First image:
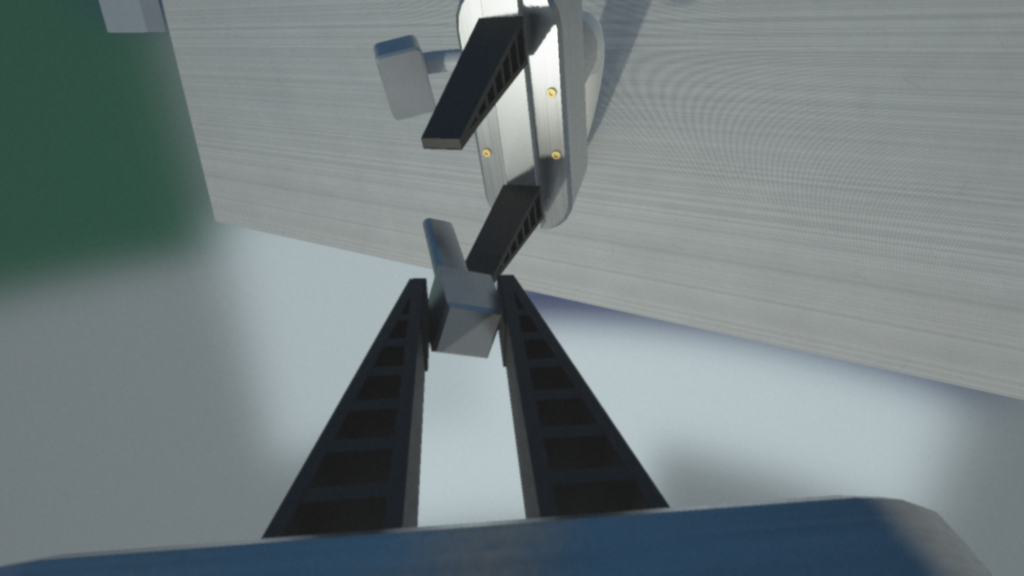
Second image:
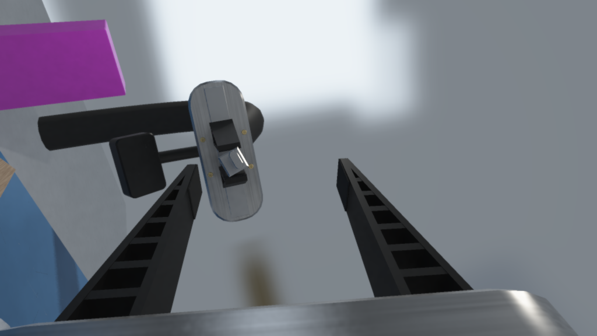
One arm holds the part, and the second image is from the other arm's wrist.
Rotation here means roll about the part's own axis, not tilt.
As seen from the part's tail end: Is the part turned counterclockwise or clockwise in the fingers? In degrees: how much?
18° clockwise

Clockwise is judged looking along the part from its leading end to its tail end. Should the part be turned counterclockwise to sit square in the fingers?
no

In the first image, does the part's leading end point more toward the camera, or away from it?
away
